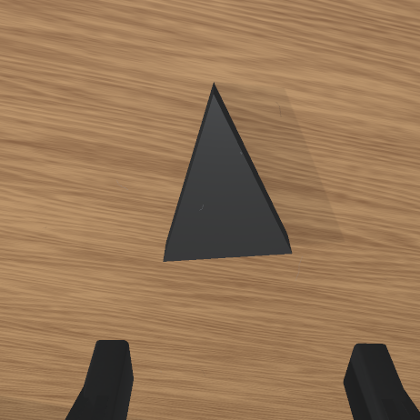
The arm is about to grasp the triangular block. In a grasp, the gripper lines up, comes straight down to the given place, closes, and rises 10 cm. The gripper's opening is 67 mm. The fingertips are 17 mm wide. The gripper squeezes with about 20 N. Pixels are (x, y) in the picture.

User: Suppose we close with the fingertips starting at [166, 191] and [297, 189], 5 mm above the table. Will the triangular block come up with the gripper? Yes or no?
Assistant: Yes
